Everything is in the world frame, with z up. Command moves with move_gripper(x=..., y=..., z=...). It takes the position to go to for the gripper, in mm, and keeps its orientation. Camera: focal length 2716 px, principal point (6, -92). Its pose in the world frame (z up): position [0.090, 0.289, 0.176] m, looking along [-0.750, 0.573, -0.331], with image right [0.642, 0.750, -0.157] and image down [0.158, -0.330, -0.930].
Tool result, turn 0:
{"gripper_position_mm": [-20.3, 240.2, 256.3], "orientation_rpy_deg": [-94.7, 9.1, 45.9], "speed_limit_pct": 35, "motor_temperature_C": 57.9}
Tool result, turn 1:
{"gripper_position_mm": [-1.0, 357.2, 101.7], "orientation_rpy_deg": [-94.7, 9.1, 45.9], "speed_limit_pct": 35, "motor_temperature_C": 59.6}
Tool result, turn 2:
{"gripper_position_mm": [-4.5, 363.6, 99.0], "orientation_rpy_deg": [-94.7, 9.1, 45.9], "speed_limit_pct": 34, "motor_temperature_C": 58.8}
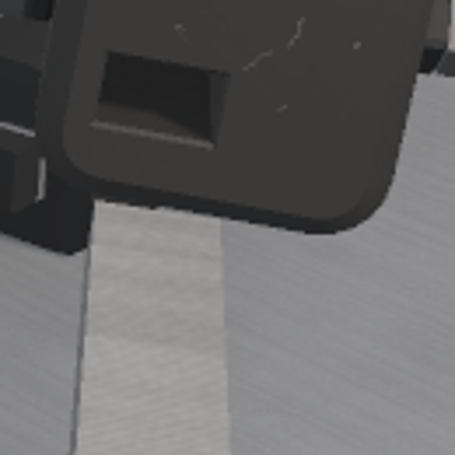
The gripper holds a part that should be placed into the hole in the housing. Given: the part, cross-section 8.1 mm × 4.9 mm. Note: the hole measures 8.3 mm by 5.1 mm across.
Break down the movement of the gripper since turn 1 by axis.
[-3.5, 6.4, -2.7]

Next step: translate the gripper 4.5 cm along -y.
move_gripper(x=-4.5, y=318.6, z=99.0)

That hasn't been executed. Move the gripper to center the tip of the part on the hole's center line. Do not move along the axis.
move_gripper(x=-4.1, y=364.6, z=103.2)
